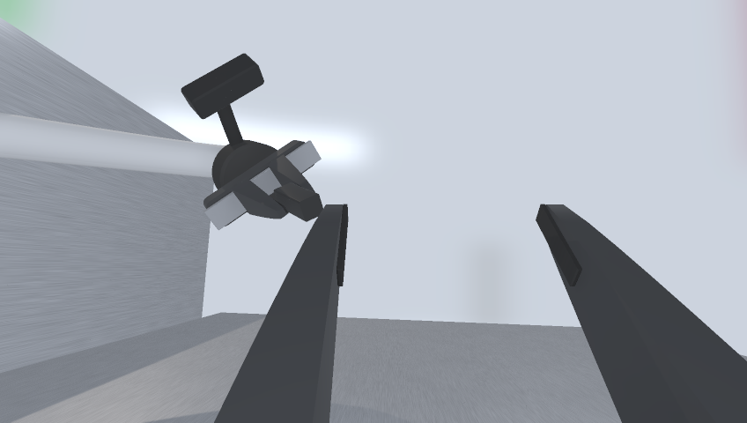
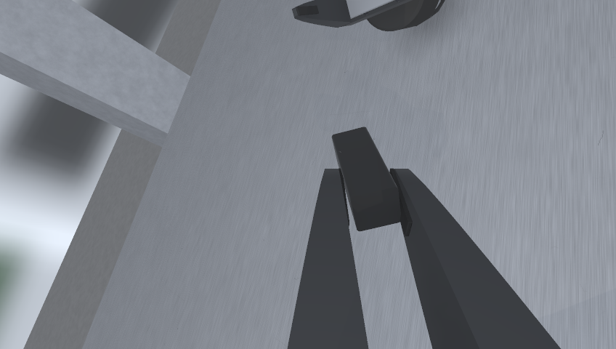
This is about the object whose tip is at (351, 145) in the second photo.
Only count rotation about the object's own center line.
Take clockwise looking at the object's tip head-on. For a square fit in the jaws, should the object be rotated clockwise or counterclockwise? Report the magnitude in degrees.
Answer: Counterclockwise, 14 degrees

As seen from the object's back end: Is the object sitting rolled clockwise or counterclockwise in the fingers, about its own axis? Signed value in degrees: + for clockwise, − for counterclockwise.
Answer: -14

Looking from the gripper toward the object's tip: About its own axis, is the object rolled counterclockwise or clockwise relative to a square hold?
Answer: Counterclockwise
